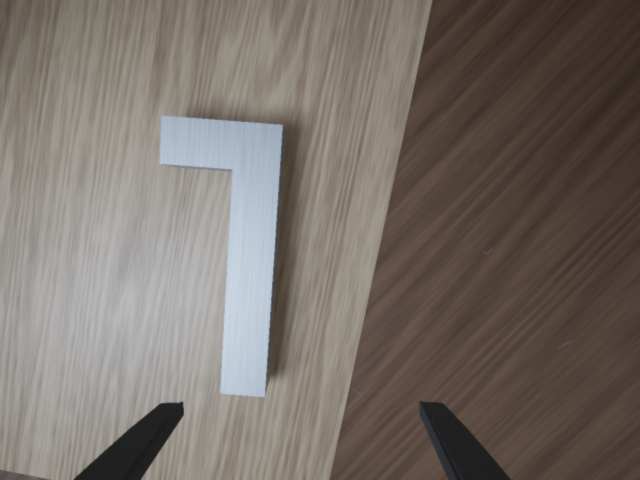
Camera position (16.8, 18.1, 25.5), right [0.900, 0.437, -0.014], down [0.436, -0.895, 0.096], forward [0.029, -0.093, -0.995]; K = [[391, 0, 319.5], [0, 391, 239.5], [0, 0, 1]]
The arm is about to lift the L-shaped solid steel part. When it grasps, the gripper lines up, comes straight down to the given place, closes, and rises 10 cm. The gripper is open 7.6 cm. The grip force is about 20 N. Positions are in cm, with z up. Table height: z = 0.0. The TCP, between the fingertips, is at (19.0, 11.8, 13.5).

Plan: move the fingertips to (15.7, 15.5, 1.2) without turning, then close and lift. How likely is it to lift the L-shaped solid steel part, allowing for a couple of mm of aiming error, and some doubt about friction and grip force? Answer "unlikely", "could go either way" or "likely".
could go either way

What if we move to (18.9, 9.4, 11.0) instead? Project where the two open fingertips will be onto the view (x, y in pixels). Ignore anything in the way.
(178, 426) and (372, 426)

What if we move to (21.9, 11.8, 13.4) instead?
(265, 443) and (498, 443)

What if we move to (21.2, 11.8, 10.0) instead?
(262, 385) and (446, 385)

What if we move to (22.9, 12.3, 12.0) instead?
(300, 420) and (511, 420)

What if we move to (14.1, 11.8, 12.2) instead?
(71, 329) and (285, 328)

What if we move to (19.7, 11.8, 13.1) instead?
(207, 411) and (436, 411)

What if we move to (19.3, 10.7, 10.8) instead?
(203, 400) and (396, 400)
